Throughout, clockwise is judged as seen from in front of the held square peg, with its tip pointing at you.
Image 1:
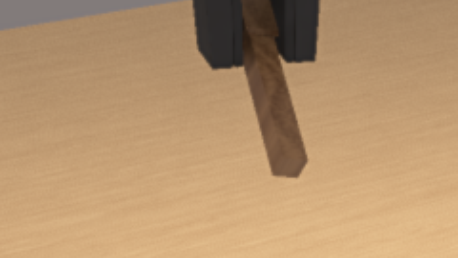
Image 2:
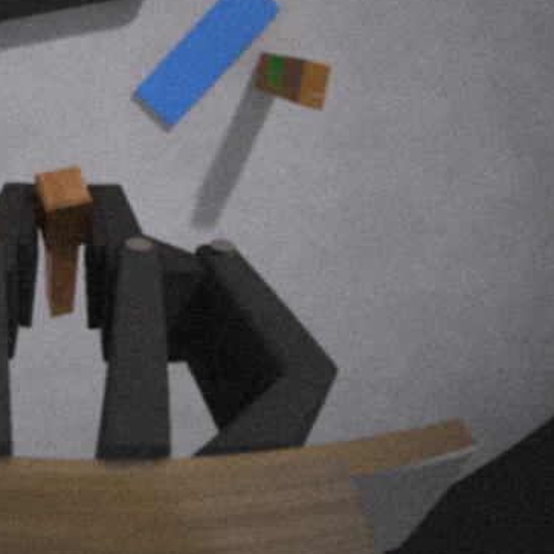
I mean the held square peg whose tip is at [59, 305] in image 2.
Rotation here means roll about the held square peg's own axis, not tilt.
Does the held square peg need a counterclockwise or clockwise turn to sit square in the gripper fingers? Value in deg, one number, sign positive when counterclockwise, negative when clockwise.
15.8

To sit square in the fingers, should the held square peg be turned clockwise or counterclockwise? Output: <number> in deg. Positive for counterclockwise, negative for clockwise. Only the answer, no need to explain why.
15.8

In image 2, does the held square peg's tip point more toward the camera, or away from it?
Away
